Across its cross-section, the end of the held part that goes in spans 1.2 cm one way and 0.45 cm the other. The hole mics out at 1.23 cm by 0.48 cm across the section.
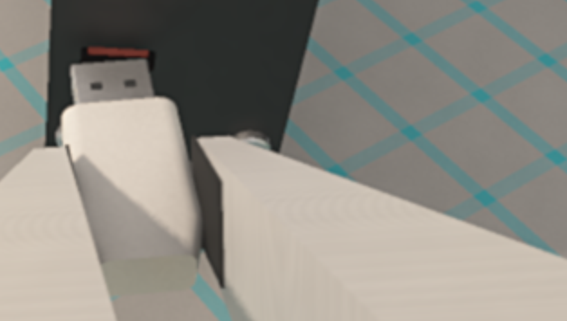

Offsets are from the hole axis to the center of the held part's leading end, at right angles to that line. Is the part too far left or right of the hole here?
left
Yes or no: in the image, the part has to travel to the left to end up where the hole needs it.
No
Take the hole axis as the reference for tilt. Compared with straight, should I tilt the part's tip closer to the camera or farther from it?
Closer to the camera.
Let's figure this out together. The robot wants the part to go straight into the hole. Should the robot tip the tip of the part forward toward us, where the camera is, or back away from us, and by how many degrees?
Forward toward us, 4.1 degrees.
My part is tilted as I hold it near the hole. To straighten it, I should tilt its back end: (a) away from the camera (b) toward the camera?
a
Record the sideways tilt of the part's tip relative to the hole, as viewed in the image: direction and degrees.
Left, 7.9°
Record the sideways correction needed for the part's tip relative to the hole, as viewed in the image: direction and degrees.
Right, 7.9°
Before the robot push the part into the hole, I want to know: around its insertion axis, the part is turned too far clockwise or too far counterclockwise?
Too far counterclockwise
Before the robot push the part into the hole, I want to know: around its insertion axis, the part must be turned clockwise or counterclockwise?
Clockwise
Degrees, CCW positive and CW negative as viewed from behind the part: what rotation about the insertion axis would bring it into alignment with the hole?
-3.4°
